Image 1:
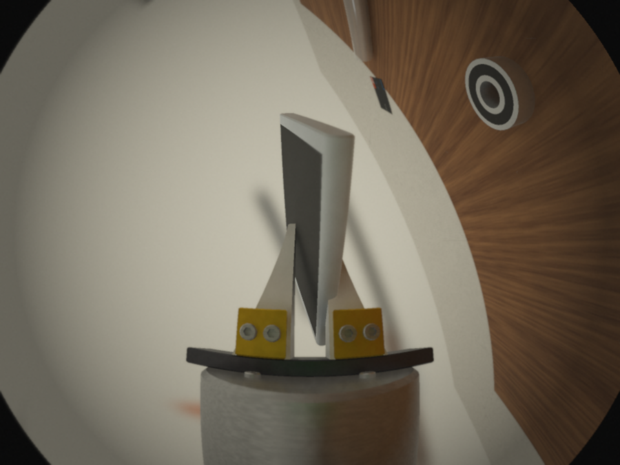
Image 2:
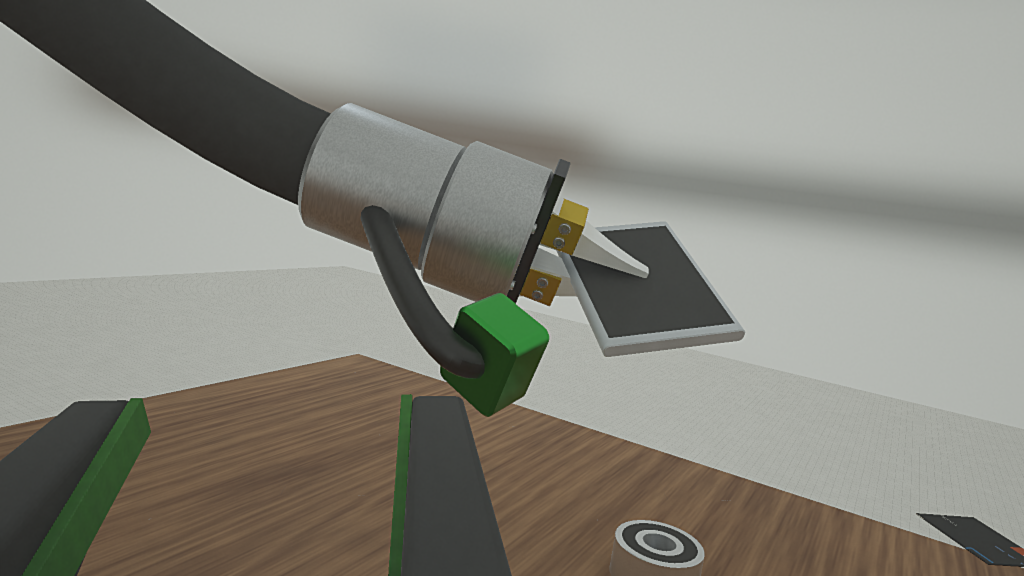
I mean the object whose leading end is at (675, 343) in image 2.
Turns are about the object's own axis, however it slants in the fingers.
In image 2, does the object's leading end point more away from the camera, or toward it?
toward

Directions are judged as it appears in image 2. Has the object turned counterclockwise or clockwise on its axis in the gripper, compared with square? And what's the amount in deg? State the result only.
16 degrees counterclockwise
